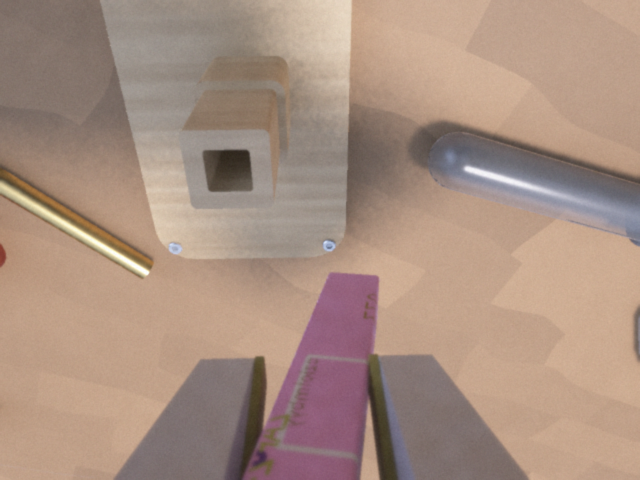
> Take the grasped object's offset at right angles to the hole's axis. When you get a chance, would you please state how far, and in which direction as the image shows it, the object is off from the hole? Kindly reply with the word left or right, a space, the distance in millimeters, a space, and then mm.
right 24.8 mm
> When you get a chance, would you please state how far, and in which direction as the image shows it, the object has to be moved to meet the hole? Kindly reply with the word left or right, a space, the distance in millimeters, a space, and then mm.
left 24.8 mm
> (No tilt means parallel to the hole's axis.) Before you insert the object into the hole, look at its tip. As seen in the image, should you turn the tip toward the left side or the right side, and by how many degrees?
The left side, 12 degrees
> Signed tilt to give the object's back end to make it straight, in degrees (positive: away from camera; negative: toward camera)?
+18°
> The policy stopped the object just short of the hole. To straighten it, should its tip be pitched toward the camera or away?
Its tip should be pitched toward the camera.
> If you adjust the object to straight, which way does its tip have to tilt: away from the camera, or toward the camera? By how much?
Toward the camera, 18 degrees
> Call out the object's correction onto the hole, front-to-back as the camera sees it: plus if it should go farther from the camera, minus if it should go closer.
-11.7 mm
